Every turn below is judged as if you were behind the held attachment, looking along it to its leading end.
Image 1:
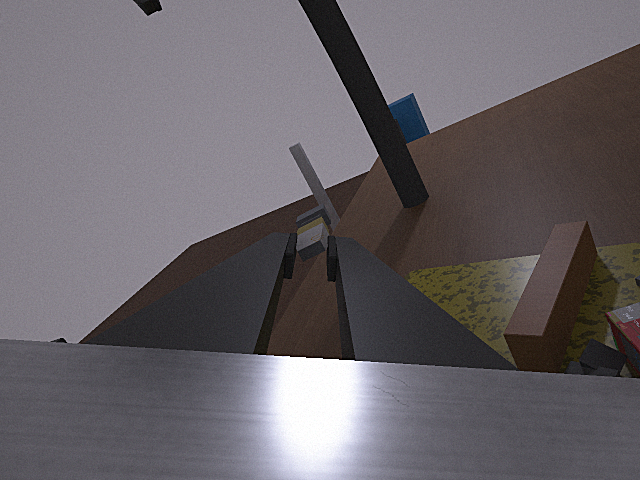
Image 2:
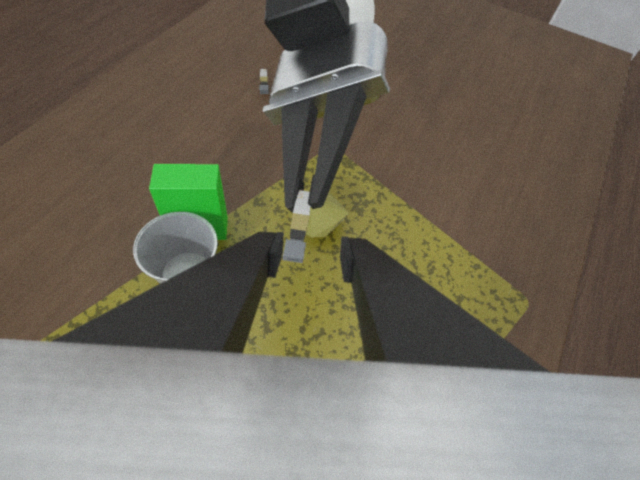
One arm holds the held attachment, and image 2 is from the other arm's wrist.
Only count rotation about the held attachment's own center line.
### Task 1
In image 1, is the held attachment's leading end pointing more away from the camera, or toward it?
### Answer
Away

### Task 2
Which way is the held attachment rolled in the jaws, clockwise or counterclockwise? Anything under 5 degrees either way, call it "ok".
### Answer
Counterclockwise
